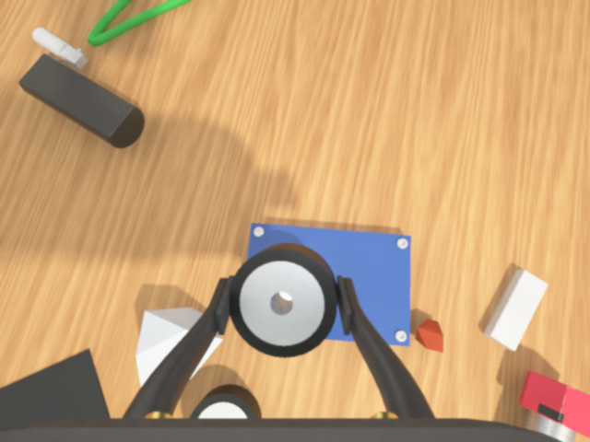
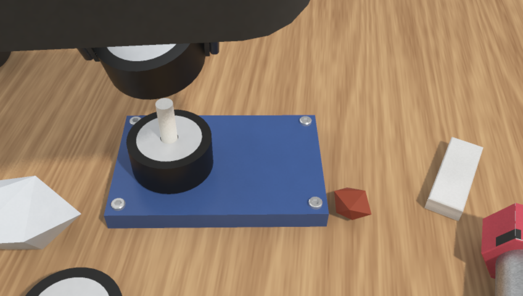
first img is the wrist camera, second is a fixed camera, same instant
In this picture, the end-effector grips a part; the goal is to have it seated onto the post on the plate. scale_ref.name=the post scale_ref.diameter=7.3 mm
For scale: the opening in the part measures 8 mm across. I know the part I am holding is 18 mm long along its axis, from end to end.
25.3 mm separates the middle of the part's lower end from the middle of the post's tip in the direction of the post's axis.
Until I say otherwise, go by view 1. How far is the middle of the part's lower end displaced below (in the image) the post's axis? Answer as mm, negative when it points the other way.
+3.5
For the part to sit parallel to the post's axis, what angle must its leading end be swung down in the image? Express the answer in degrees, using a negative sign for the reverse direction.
+14.3
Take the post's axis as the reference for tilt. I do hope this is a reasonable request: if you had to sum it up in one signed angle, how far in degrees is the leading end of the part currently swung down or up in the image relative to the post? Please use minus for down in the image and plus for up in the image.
+14.3°
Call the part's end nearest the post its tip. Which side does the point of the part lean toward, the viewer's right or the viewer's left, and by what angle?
The viewer's right, 7.4°
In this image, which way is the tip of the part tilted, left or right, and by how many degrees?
Right, 7.4 degrees
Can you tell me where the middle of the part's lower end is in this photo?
(289, 290)
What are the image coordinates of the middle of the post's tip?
(289, 282)
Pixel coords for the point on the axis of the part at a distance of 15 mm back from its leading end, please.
(282, 301)
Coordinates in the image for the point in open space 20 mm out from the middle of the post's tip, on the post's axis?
(288, 281)
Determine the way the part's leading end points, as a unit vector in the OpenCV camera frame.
[0.13, -0.05, 0.99]
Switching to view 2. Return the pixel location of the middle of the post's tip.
(164, 103)
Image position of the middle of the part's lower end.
(157, 59)
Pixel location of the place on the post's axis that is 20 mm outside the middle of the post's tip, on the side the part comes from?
(158, 65)
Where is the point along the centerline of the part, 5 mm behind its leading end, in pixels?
(153, 51)
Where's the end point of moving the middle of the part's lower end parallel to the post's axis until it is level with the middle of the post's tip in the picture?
(164, 109)
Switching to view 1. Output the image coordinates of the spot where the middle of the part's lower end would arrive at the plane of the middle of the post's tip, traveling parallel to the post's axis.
(289, 289)
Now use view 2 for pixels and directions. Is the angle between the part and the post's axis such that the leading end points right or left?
Right
